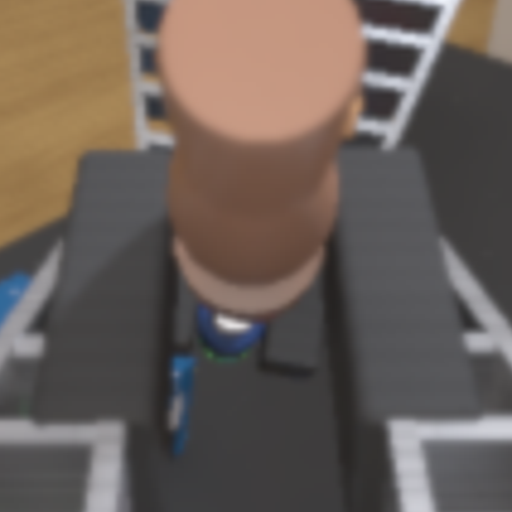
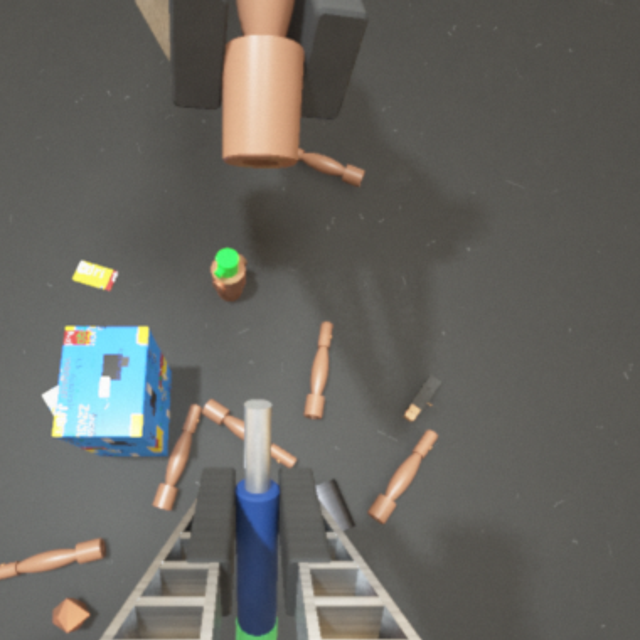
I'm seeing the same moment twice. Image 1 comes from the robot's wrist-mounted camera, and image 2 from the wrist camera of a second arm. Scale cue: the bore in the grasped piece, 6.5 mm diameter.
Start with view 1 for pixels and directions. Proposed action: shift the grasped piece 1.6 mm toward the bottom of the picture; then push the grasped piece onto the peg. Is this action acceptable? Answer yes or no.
Yes. It's already straight, so go ahead.
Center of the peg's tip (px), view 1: (235, 305)
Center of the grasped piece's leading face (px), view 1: (248, 255)
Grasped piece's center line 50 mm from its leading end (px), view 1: (254, 157)
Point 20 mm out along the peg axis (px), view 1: (239, 293)
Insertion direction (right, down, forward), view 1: [-0.01, 0.34, 0.94]
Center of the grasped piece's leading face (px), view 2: (260, 162)
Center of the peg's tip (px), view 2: (257, 404)
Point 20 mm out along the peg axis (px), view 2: (258, 311)
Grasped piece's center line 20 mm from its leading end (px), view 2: (264, 16)
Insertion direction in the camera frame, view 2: [0.00, 0.93, 0.36]
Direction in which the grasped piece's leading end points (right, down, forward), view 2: [-0.03, 0.93, 0.37]
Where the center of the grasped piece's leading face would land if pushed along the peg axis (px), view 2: (258, 407)
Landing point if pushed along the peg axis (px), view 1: (236, 292)
